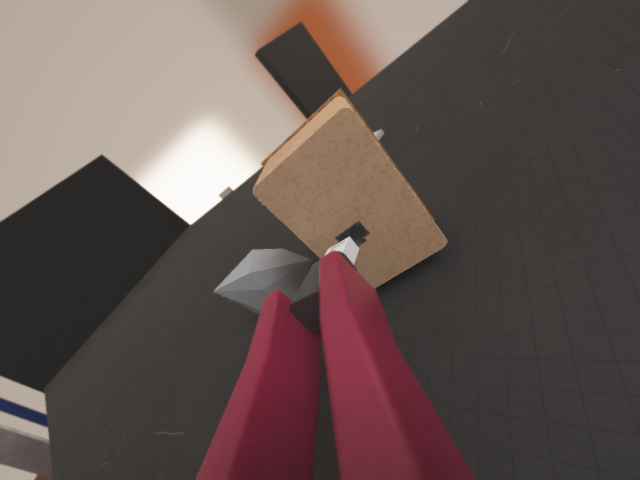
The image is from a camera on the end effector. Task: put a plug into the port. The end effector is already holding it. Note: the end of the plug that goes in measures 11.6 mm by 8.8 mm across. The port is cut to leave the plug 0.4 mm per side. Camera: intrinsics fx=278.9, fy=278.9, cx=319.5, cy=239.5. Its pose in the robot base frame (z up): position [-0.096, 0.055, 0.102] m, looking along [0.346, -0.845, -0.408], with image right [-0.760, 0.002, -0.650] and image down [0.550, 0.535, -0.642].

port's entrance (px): [352, 235]
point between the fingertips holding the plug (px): [319, 295]
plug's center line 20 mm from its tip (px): [331, 276]
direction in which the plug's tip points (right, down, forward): [0.29, -0.47, 0.83]
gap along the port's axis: 11 mm
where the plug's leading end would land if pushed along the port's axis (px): [341, 234]
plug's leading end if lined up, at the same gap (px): [354, 249]
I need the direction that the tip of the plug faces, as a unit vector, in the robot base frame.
[-0.19, -0.96, -0.22]
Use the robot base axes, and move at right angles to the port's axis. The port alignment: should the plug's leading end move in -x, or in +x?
-x
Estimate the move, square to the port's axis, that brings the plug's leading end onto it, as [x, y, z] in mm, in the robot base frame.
[-3.2, 0.0, -3.5]
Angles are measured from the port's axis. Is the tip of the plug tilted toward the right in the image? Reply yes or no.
yes
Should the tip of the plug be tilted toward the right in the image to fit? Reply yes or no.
no
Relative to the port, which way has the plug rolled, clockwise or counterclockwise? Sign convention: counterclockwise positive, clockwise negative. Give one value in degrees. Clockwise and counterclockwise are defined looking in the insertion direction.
0
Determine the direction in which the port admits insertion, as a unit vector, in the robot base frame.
[0.00, -1.00, 0.00]
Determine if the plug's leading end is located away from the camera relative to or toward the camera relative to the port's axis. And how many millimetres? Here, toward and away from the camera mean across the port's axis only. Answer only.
toward, 1 mm
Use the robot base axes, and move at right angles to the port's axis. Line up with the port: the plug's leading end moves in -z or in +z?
-z
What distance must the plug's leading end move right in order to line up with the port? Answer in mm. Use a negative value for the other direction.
5
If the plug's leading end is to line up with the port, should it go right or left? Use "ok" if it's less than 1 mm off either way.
right
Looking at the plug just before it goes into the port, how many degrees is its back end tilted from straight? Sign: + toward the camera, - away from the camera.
+6°
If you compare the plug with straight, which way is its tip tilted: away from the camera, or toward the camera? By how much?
Away from the camera, 6 degrees
